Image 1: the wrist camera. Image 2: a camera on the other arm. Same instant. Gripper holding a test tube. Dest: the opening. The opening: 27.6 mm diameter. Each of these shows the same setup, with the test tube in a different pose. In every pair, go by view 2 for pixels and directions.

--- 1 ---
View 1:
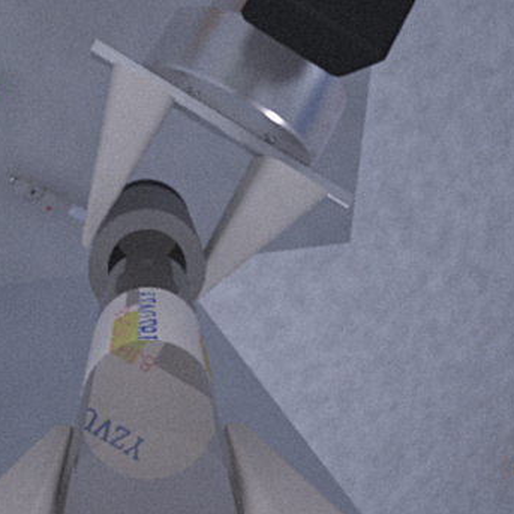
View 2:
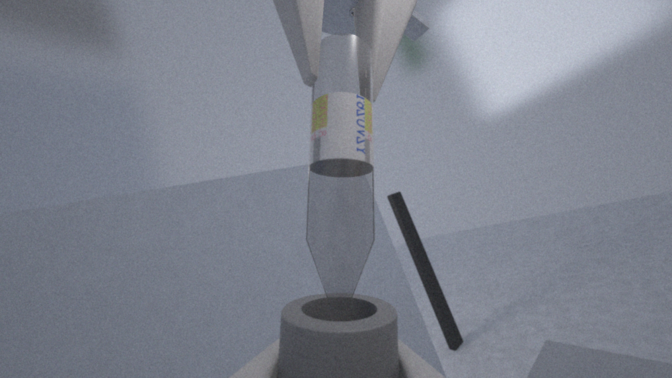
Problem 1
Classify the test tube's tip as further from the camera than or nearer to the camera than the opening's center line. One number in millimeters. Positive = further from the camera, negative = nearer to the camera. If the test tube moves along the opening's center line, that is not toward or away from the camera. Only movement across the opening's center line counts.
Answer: 0.0

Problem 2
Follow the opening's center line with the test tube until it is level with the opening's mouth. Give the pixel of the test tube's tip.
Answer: (339, 307)

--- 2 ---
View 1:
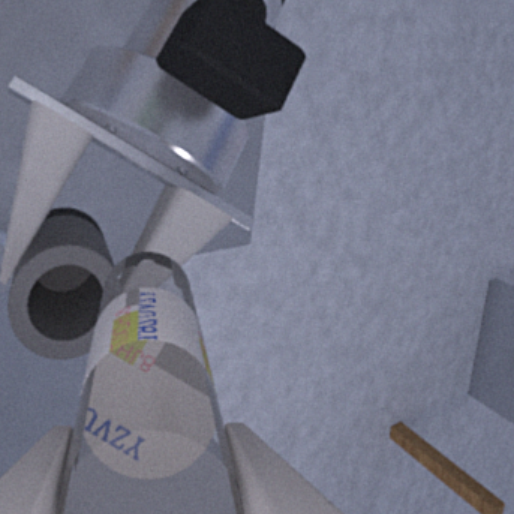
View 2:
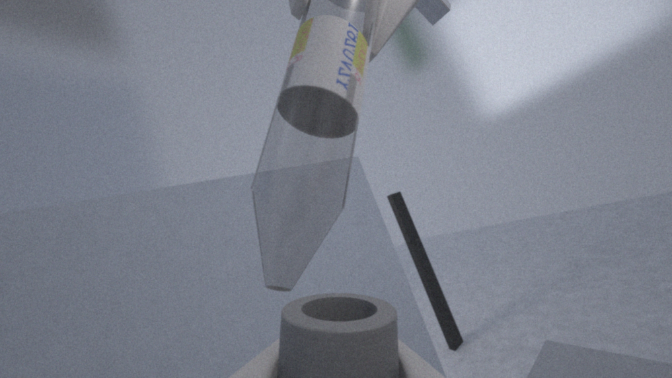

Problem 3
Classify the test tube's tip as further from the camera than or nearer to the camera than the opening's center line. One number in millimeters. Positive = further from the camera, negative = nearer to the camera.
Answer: -24.9

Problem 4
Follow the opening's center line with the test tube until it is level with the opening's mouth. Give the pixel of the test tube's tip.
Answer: (275, 341)
